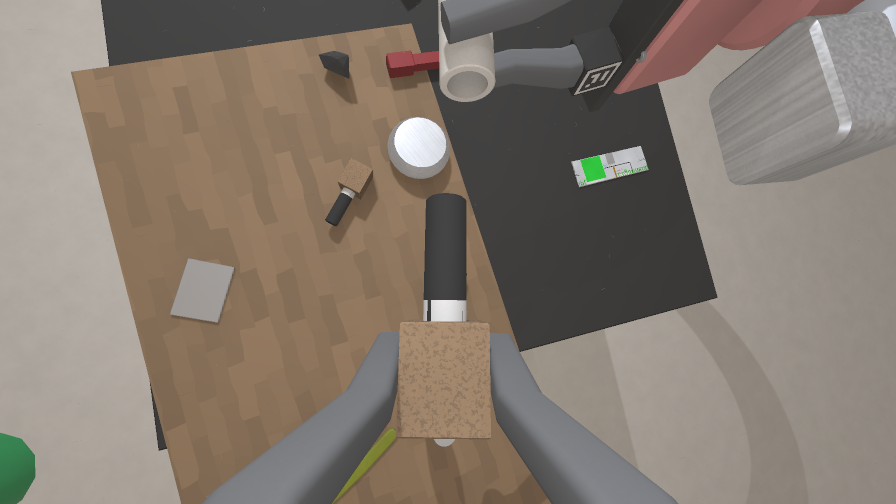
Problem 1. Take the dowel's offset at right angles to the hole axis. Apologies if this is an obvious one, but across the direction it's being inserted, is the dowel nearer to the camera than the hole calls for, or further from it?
further
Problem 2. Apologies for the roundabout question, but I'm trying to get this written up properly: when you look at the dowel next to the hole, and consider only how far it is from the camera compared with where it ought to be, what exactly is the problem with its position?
It's too far from the camera
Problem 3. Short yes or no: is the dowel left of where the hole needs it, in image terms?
Yes
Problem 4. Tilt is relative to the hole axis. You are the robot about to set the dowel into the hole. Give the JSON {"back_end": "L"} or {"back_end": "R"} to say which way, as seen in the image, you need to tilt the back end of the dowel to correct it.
{"back_end": "R"}
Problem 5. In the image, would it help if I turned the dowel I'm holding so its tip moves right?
No
